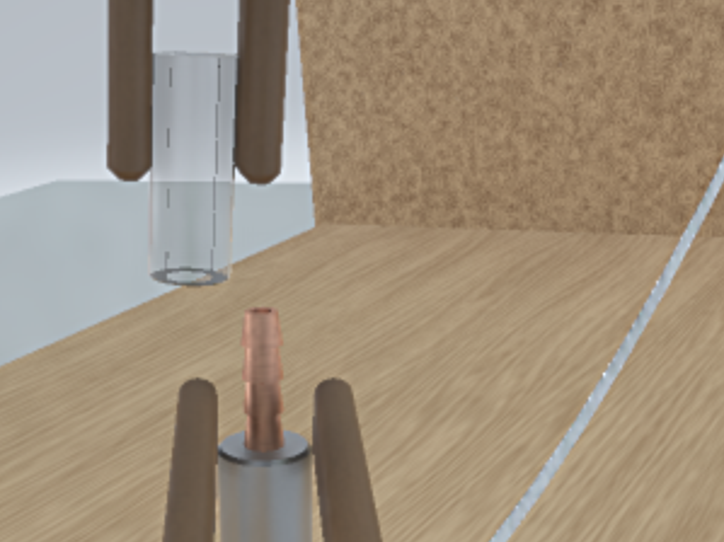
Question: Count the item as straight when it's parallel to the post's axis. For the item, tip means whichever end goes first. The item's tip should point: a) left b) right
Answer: b
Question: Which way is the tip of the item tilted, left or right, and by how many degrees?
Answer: Left, 4 degrees
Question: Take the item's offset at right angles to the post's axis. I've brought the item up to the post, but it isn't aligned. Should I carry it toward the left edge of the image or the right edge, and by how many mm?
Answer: The right edge, 9.3 mm
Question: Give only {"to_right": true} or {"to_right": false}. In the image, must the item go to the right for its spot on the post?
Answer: {"to_right": true}
